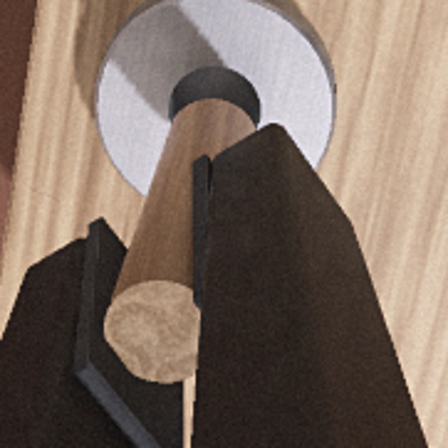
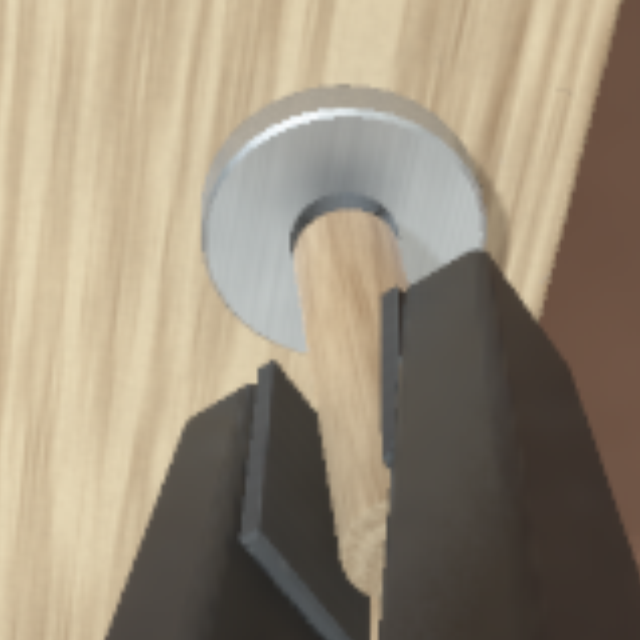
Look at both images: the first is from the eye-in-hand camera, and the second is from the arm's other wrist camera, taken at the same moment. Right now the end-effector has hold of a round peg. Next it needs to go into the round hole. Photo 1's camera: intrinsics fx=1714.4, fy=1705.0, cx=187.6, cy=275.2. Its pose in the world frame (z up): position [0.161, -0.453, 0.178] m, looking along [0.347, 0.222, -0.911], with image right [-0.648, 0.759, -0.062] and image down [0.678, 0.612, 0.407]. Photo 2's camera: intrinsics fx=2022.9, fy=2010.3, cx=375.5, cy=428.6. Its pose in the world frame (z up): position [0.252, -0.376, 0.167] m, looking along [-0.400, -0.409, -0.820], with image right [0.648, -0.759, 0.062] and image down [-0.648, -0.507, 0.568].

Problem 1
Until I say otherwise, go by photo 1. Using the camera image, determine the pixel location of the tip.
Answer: x=212, y=141
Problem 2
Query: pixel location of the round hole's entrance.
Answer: x=214, y=110
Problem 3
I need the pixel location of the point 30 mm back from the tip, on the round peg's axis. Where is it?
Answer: x=169, y=300
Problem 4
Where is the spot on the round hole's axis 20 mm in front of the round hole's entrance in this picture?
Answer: x=201, y=195
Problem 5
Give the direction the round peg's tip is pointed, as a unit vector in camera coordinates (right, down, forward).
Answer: [0.11, -0.43, 0.90]
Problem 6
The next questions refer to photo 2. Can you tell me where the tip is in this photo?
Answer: x=346, y=257
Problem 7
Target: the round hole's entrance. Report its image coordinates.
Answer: x=344, y=241
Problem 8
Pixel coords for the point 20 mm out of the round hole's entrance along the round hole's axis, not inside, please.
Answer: x=360, y=393
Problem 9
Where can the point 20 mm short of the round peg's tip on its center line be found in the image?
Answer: x=378, y=408
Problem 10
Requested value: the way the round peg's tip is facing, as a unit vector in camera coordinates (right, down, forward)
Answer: [-0.11, -0.54, 0.83]
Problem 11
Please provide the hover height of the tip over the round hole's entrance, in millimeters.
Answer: 4.4 mm
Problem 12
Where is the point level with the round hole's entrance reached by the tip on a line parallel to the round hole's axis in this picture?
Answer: x=343, y=226
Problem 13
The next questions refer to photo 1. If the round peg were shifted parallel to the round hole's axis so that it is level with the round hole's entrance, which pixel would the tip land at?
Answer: x=215, y=123
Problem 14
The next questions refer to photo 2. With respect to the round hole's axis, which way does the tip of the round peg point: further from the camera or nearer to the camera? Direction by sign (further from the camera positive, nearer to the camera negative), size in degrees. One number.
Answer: +1
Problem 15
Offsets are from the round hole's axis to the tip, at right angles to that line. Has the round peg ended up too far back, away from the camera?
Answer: No
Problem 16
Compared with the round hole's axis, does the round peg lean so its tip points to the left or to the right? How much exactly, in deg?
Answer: left, 3°
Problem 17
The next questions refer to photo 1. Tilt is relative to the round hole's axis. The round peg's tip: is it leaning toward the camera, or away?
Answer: toward
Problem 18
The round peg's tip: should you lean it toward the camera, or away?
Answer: away
